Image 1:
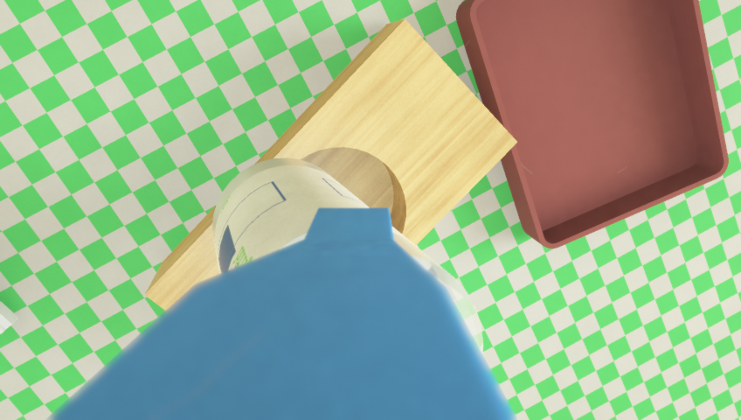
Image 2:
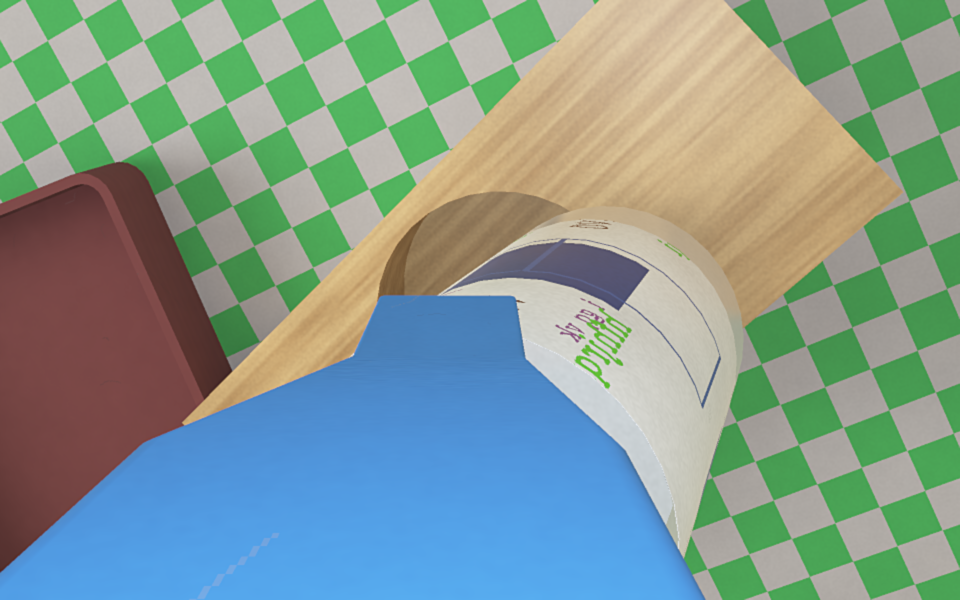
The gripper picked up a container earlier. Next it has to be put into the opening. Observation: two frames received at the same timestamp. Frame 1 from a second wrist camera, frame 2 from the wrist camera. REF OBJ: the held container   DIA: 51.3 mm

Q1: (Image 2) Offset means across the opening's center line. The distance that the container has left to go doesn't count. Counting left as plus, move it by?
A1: 21.5 mm
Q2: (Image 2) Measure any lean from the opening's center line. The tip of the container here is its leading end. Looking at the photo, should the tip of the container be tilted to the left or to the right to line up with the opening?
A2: To the left.
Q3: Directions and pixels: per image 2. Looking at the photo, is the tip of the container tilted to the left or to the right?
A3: To the right.
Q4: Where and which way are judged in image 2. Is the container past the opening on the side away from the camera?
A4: No
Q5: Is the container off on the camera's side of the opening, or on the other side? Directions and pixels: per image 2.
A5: the camera's side
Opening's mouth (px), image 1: x=339, y=214
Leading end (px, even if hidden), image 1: x=282, y=224
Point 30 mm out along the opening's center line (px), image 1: x=349, y=237
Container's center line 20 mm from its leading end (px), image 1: x=291, y=240
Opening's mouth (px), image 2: x=503, y=320
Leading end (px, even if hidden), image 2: x=611, y=333
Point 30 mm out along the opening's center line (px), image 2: x=480, y=365
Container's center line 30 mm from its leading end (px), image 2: x=577, y=379
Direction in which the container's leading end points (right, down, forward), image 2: [0.31, -0.24, 0.92]
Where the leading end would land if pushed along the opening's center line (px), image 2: x=613, y=322
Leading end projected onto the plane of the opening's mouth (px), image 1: x=282, y=218
